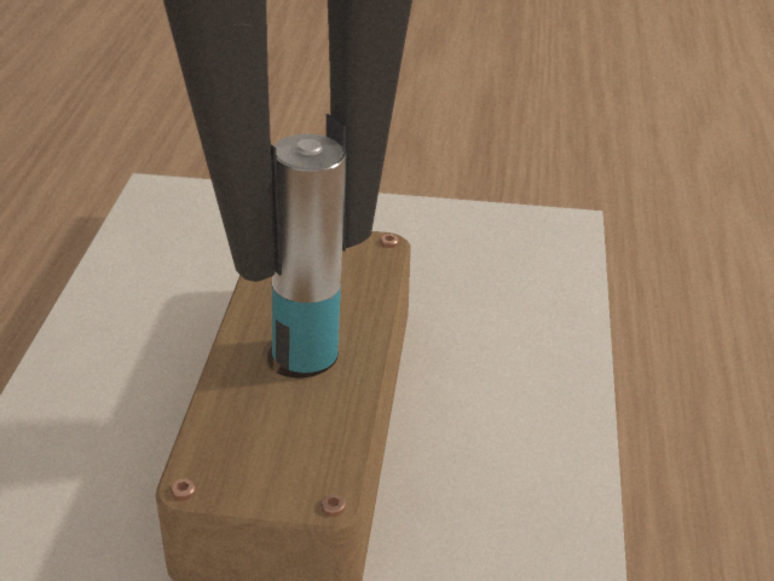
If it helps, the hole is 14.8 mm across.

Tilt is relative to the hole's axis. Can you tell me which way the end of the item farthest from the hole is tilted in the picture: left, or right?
Right
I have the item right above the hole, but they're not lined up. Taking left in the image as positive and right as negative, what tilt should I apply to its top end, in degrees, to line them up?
2°
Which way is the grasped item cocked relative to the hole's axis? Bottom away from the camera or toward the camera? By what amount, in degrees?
0 degrees
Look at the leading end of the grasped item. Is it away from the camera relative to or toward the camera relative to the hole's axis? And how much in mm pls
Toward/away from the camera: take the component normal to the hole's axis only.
toward, 2 mm
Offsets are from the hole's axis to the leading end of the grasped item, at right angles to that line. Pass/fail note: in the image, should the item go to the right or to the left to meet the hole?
To the left
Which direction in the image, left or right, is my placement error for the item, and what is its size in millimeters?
Right, 1 mm
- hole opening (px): [300, 353]
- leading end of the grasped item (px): [305, 352]
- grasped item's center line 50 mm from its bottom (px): [309, 150]
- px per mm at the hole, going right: 4.6
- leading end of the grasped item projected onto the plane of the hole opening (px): [305, 358]
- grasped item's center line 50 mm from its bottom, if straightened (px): [298, 150]
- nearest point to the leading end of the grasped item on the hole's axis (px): [300, 347]
